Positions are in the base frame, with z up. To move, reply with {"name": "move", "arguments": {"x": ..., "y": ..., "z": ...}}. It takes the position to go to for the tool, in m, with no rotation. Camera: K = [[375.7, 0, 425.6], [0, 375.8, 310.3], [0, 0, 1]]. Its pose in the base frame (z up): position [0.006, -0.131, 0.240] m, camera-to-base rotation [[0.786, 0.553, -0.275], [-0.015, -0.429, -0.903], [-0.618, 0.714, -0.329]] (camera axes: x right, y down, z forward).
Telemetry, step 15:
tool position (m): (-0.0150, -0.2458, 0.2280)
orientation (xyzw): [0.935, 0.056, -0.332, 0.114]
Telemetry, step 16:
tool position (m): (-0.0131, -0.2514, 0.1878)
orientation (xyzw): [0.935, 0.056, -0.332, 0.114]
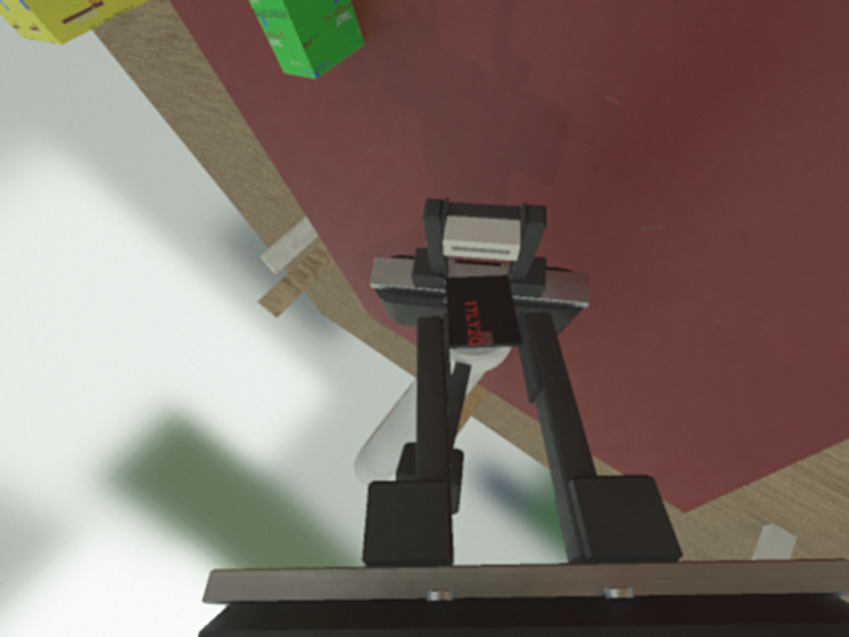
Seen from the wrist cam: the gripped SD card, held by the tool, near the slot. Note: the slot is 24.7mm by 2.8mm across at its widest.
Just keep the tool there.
{"name": "move", "arguments": {"x": -0.0131, "y": -0.2514, "z": 0.1878}}
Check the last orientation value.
[0.935, 0.056, -0.332, 0.114]
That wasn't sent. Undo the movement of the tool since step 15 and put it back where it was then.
{"name": "move", "arguments": {"x": -0.0150, "y": -0.2458, "z": 0.2280}}
